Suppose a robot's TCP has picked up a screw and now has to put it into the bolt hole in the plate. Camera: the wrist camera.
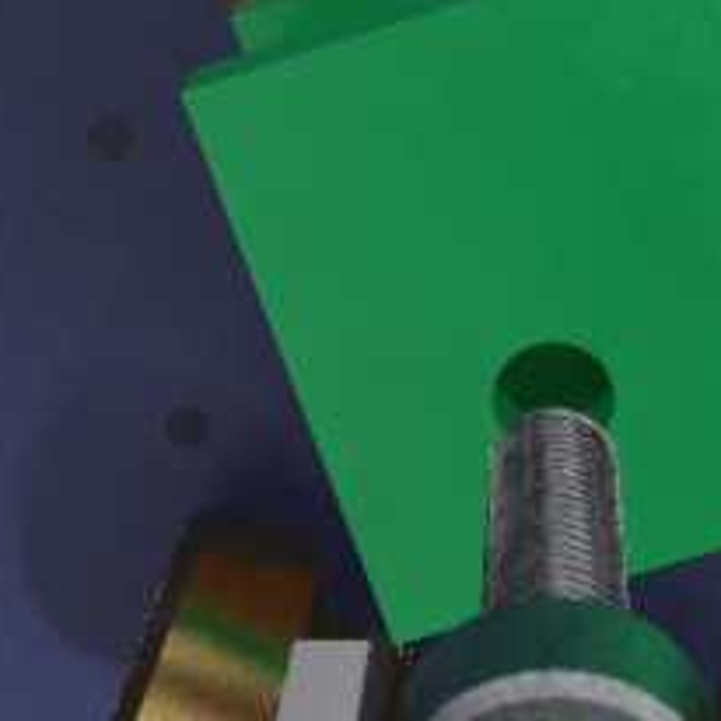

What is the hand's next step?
Shift the screw 2.3 mm farther from the camera. Then guide it straight in.

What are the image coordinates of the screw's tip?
(553, 465)

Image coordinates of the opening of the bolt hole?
(553, 399)

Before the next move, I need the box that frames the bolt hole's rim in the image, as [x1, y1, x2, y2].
[492, 342, 615, 456]

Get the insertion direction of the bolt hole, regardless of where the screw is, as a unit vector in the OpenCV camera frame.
[0.00, -0.29, 0.96]

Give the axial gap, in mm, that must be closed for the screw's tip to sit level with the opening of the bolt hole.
16.1 mm

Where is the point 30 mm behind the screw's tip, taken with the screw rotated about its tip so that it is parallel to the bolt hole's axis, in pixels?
(553, 718)

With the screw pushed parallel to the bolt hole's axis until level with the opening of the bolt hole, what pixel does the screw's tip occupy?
(553, 368)
